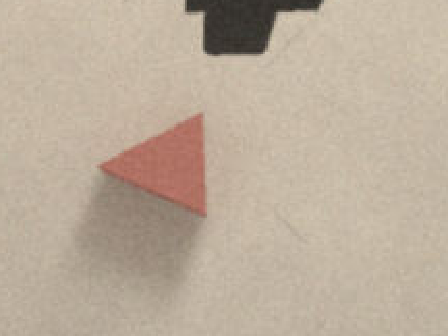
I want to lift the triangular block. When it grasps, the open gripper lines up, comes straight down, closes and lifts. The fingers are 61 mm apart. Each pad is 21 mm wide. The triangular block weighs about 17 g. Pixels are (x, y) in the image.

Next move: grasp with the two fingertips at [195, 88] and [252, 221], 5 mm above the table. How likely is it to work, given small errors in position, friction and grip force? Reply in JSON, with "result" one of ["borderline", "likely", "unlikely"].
{"result": "borderline"}
